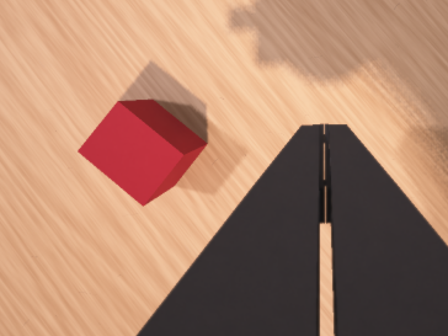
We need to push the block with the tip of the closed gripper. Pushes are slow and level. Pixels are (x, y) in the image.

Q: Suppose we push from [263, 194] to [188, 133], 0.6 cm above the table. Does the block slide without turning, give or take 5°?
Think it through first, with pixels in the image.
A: In the image, it goes mostly left.
The center of mass is at [148, 147]. Projected to the push's height, it's at [157, 144].
The push's line passes above the center of mass.
Pushing left, above the center of mass, turns it counterclockwise.
Answer: No.
